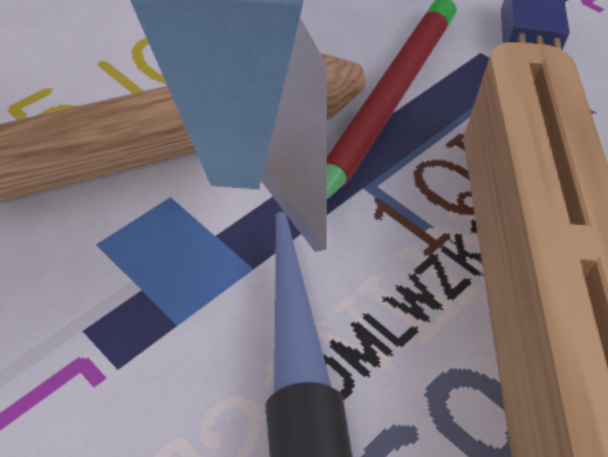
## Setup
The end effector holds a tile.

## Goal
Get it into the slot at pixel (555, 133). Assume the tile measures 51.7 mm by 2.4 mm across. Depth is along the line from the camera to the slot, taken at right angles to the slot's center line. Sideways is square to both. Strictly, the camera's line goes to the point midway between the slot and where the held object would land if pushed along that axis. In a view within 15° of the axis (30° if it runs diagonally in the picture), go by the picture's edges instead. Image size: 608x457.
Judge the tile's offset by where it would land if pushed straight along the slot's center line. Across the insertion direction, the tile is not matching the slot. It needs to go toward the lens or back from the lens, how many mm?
Back from the lens, 27.9 mm.
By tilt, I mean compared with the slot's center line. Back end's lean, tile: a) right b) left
b
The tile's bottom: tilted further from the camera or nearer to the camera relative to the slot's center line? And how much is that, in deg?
13° further
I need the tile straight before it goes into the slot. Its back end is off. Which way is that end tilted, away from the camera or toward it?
Toward the camera.
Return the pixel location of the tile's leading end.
x=321, y=150
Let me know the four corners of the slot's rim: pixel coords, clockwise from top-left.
x=529, y=60, x=542, y=61, x=587, y=223, x=571, y=222
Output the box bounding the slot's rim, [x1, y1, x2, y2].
[529, 60, 587, 223]
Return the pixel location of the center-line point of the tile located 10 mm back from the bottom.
x=302, y=120
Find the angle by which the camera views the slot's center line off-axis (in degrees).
51
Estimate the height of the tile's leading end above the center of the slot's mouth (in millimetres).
2.5
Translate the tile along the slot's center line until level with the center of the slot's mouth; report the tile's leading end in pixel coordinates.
x=320, y=158
